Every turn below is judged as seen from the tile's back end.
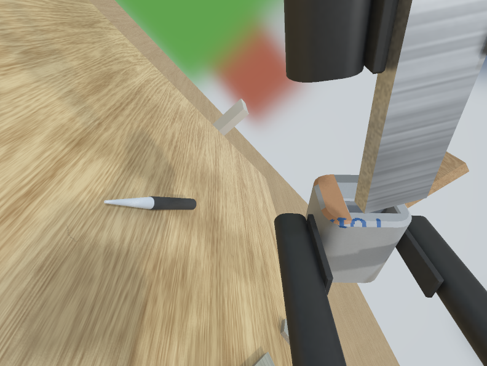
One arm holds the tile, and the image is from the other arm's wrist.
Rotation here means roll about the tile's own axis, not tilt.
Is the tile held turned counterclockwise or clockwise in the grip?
counterclockwise
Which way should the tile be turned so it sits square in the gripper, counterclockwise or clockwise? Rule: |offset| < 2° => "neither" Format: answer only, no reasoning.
clockwise
